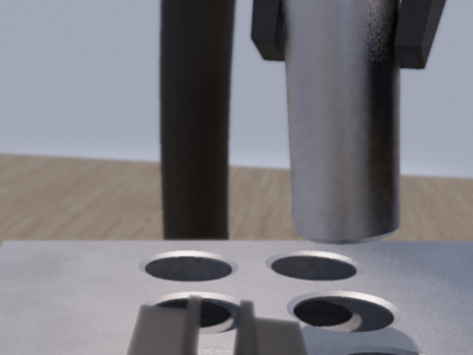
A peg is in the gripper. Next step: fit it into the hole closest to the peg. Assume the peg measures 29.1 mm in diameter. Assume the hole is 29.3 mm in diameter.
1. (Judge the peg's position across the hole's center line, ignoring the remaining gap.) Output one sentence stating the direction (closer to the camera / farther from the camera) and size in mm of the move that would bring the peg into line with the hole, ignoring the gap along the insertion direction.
Move it 4.0 mm farther from the camera.

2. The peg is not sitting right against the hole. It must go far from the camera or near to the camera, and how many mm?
Far from the camera, by 4.0 mm.

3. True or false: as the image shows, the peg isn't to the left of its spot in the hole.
False

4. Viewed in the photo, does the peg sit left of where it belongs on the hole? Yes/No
Yes

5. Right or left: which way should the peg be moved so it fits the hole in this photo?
right

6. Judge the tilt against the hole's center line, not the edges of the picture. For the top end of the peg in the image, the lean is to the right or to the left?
left
